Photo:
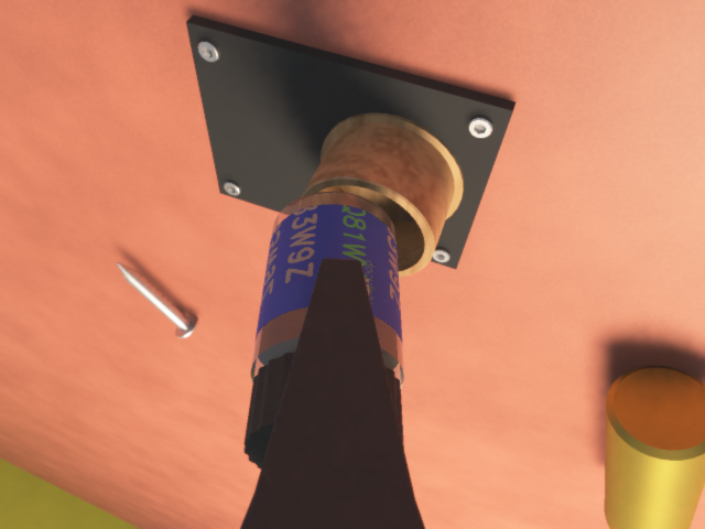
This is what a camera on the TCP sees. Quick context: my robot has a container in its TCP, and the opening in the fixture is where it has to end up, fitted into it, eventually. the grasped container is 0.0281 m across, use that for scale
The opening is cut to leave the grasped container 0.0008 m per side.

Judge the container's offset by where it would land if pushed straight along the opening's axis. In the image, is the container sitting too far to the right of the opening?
No

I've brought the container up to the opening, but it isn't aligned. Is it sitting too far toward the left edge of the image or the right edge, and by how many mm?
The left edge, 6 mm

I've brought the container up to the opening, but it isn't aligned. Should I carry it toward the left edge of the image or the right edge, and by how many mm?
The right edge, 6 mm

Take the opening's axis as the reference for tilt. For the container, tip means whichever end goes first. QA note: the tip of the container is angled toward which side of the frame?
Left

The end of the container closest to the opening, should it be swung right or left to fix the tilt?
It should be swung right.

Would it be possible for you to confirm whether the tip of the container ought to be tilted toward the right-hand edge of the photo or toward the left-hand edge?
It ought to be tilted toward the right-hand edge.

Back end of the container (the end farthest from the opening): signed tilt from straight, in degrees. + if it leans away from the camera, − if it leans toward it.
-11°

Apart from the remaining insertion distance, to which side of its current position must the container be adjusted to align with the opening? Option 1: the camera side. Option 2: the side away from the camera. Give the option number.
2
